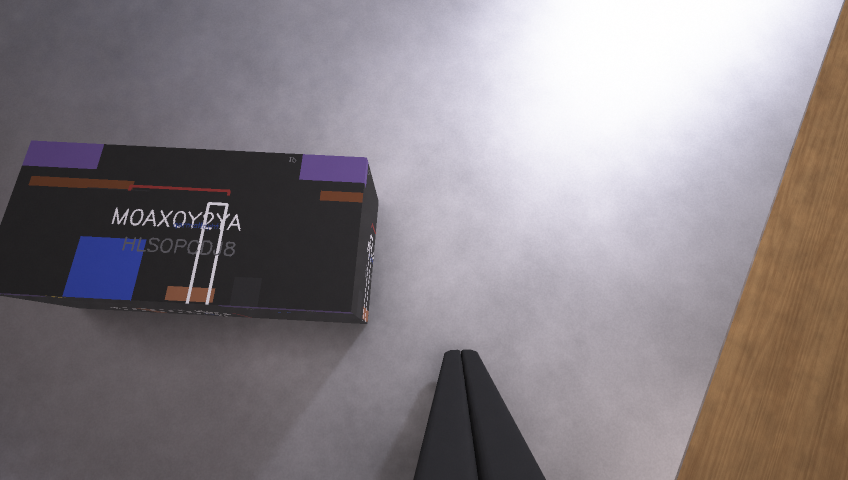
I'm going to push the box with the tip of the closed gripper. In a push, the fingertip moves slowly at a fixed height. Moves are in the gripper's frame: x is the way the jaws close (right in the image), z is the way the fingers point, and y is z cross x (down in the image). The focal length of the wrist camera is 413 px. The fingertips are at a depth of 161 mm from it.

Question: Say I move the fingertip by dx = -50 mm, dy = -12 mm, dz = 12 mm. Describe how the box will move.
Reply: It slides along with almost no turn.

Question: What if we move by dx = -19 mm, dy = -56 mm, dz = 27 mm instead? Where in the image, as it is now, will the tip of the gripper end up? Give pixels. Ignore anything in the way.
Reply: (409, 192)

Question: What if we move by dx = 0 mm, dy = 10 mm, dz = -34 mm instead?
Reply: (469, 448)

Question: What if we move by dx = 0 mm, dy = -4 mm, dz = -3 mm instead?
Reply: (461, 349)
